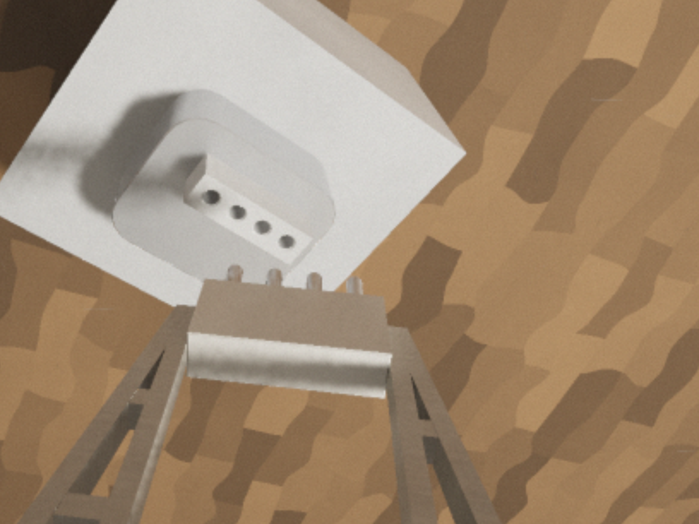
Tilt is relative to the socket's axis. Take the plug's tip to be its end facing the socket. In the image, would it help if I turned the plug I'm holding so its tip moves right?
No
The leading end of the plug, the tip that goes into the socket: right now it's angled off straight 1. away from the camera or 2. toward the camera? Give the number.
1
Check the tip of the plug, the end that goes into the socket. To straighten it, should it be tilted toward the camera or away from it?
Toward the camera
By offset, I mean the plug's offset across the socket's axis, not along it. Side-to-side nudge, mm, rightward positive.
-9.2 mm
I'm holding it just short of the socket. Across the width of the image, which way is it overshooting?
To the right.
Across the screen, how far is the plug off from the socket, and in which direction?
9.2 mm to the right
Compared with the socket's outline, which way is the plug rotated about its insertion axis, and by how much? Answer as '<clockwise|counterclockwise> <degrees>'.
counterclockwise 33
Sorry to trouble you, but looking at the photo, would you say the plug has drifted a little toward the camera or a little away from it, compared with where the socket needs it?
toward
